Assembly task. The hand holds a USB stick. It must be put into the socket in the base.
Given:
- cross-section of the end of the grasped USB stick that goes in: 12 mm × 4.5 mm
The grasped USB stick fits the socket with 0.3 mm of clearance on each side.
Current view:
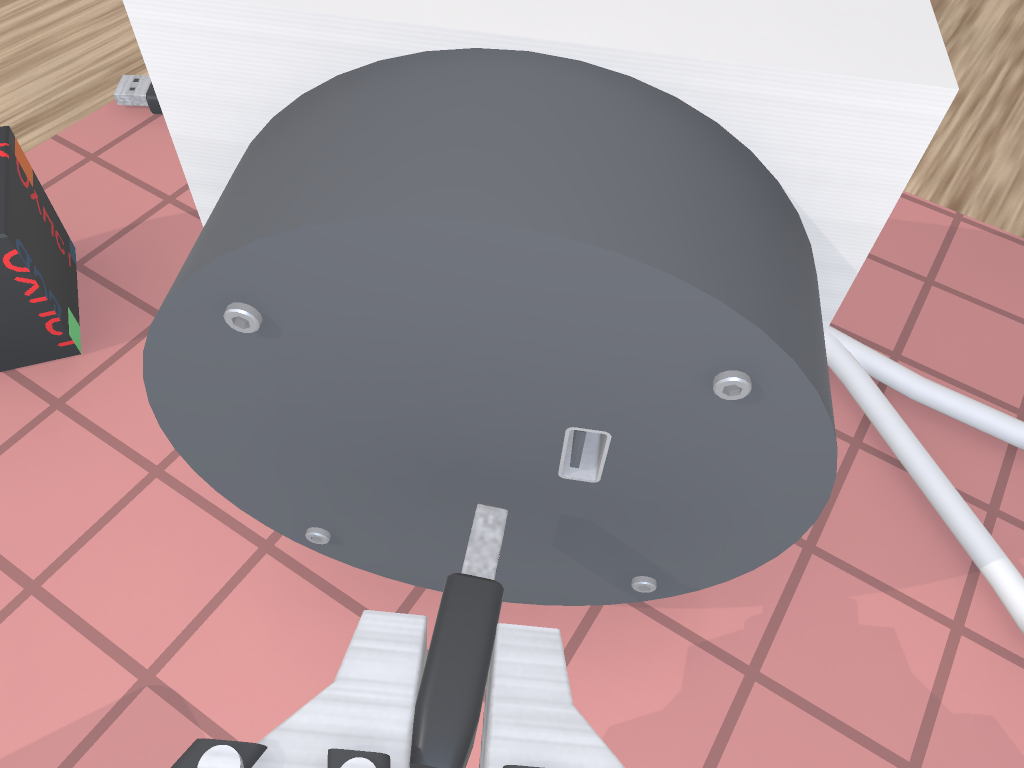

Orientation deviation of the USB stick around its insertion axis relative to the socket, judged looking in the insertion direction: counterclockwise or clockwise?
clockwise
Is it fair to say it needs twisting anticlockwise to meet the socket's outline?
Yes
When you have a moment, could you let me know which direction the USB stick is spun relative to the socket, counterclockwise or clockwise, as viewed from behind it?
Clockwise
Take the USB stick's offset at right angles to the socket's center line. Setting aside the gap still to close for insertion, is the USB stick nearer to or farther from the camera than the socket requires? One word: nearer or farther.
farther
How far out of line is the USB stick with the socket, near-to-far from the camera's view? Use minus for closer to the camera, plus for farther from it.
+12.2 mm
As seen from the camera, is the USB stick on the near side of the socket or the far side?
far
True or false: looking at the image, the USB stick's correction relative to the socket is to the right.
True
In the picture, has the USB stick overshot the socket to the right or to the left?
It has overshot to the left.
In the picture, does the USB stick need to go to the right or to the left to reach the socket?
It needs to go to the right.
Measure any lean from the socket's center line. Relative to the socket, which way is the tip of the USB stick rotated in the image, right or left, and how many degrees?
Right, 2.2 degrees
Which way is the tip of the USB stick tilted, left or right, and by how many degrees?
Right, 2.2 degrees
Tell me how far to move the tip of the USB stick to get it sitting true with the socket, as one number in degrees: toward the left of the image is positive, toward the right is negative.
2.2°
